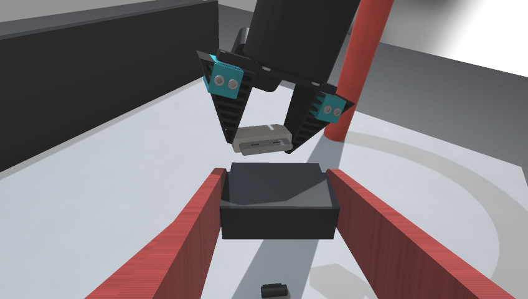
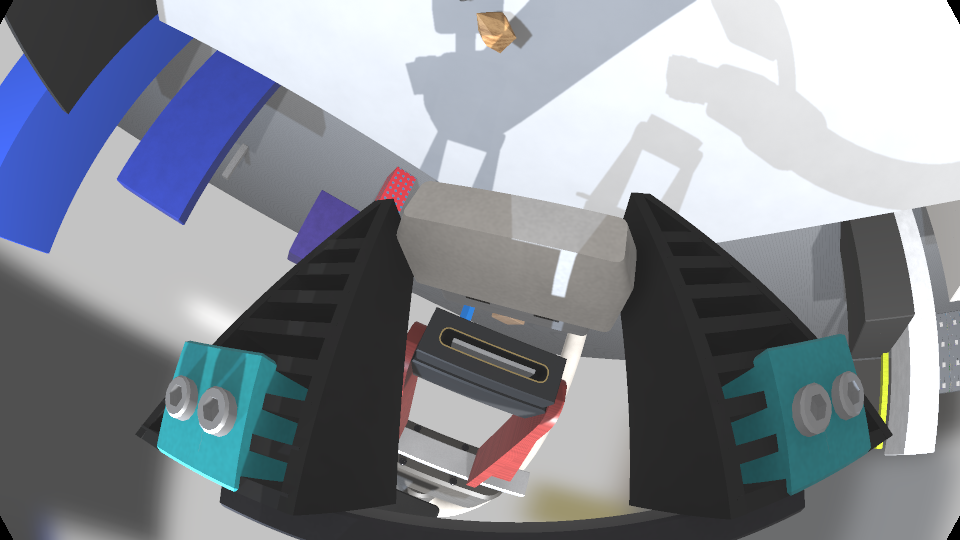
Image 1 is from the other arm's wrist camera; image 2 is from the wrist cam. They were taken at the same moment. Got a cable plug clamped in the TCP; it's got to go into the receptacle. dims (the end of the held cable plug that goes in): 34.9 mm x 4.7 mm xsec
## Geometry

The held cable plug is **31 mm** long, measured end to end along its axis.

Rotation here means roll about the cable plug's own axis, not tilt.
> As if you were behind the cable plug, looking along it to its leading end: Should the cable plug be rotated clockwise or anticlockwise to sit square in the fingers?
Anticlockwise
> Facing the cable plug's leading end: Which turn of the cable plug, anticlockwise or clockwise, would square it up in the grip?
Clockwise
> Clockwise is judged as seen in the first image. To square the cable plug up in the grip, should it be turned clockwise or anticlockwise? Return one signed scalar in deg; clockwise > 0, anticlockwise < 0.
17.6
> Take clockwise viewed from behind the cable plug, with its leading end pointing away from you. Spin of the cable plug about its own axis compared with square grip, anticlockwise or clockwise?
Clockwise
